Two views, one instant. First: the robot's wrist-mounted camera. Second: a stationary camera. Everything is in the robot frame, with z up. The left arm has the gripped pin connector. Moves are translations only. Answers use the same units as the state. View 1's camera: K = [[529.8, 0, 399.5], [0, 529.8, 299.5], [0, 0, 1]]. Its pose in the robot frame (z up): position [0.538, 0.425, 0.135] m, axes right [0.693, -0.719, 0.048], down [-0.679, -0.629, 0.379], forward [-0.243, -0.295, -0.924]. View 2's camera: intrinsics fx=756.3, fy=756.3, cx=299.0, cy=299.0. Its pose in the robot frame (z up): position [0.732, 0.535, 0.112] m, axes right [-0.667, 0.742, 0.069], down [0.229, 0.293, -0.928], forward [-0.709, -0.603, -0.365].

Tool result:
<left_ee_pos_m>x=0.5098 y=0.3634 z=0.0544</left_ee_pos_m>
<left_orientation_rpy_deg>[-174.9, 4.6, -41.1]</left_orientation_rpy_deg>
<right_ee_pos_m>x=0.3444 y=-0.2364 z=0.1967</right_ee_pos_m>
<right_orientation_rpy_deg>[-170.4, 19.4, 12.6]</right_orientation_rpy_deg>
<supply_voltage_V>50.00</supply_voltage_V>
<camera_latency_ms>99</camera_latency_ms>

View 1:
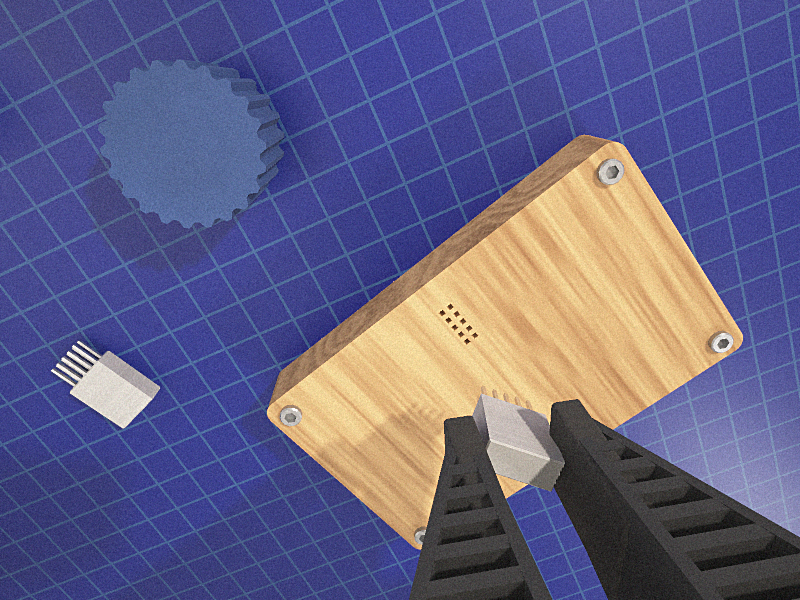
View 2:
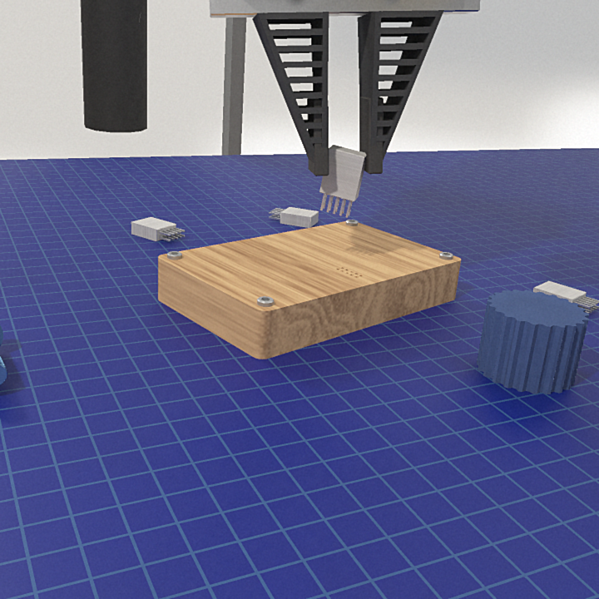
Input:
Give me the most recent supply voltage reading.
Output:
50.00 V

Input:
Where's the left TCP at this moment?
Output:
x=0.5098 y=0.3634 z=0.0544

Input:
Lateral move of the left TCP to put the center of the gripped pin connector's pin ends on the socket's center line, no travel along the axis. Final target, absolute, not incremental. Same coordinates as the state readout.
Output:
x=0.5110 y=0.3741 z=0.0544

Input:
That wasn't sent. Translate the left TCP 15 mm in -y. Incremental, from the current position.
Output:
x=0.0000 y=-0.0150 z=0.0000
